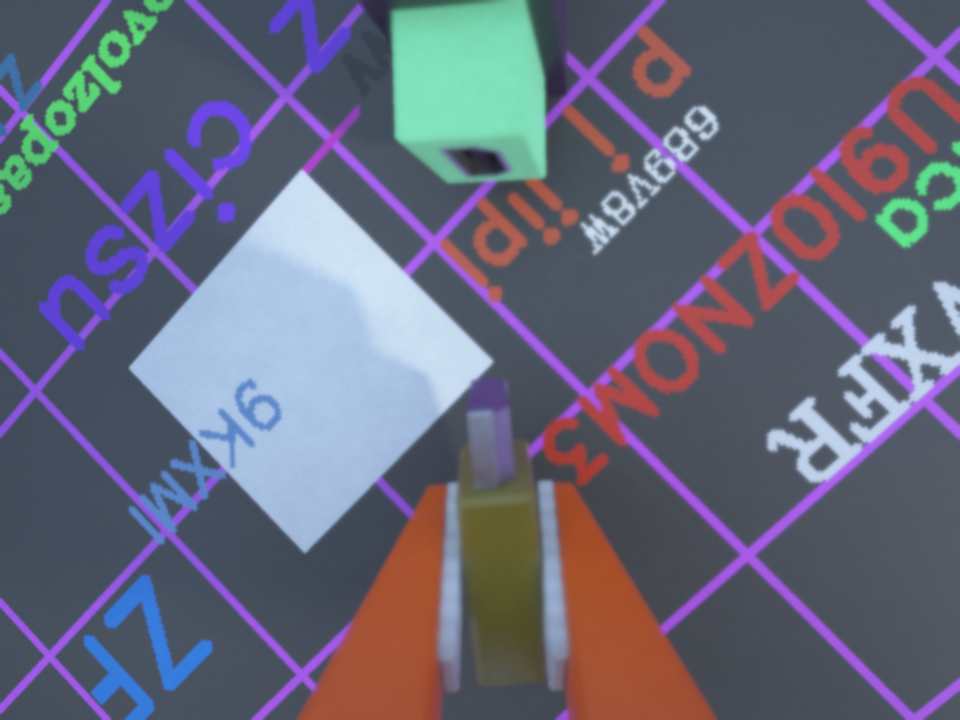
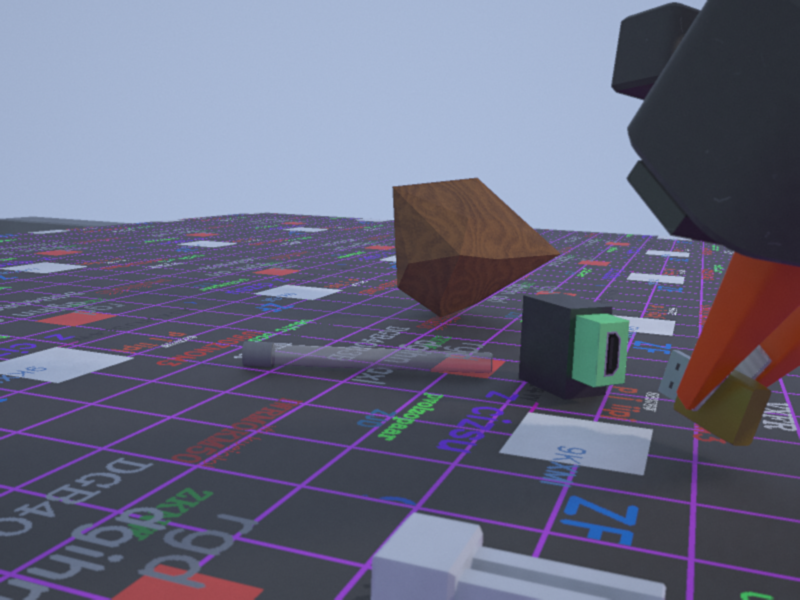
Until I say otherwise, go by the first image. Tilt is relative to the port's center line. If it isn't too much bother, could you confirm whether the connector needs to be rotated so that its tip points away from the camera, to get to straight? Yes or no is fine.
Yes

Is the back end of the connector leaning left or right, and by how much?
Right, 4°

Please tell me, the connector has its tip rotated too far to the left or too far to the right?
Too far to the left.

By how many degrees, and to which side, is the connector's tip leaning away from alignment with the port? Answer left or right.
4 degrees, left

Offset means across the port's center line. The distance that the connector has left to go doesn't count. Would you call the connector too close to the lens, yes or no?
Yes
